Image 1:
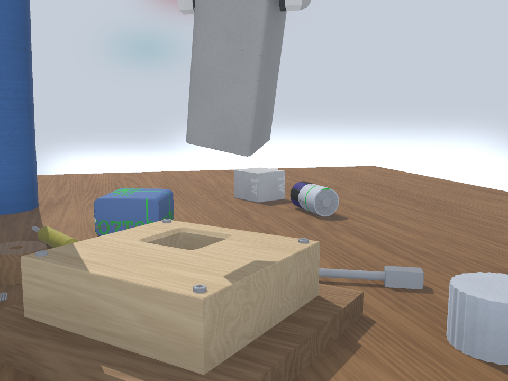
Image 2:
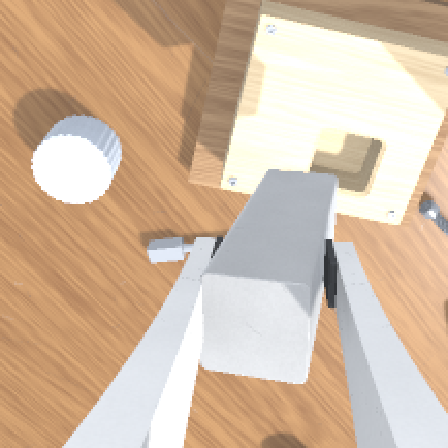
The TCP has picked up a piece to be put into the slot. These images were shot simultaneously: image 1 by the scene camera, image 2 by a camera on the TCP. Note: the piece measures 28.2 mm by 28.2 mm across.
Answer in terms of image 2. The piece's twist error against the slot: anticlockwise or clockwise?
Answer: The twist error is anticlockwise.
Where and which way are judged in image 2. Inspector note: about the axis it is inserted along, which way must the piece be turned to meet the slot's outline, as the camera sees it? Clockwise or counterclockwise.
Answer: clockwise
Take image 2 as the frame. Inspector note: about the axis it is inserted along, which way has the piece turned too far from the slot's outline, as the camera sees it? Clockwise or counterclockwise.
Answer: counterclockwise
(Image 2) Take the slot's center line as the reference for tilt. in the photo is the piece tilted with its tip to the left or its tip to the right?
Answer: right
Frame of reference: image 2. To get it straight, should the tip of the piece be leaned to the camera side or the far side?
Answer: Lean it 14.0° to the camera side.
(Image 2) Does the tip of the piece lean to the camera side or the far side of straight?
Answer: It leans to the far side, by 14.0°.
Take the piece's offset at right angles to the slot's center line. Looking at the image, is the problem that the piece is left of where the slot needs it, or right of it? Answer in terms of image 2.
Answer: It's left of it.
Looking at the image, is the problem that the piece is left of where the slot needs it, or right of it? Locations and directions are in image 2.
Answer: It's left of it.
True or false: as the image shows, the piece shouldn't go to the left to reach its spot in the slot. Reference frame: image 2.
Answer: True
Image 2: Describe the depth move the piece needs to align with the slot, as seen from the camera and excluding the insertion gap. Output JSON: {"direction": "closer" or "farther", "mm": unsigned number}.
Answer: {"direction": "farther", "mm": 9.5}
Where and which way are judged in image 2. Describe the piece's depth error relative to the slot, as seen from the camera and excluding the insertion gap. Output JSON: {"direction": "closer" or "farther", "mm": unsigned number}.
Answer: {"direction": "closer", "mm": 9.5}
